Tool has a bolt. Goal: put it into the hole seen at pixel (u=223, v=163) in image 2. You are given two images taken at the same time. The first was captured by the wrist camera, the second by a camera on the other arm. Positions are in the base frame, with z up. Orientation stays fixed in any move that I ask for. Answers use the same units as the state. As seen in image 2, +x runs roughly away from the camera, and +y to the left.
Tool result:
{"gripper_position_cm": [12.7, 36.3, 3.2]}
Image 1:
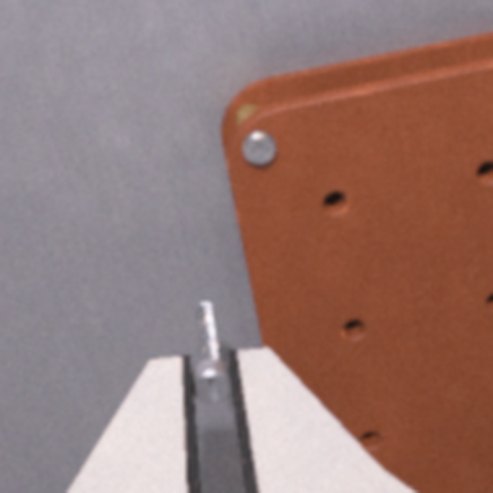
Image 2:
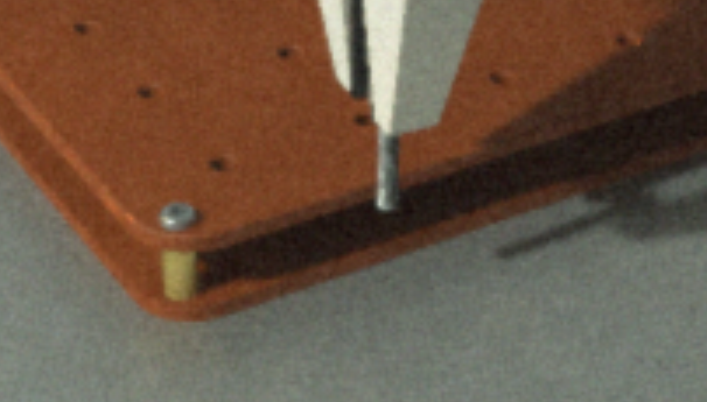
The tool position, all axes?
[12.7, 36.3, 3.2]
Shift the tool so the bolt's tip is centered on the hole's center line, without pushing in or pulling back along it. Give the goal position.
[14.3, 38.6, 3.2]
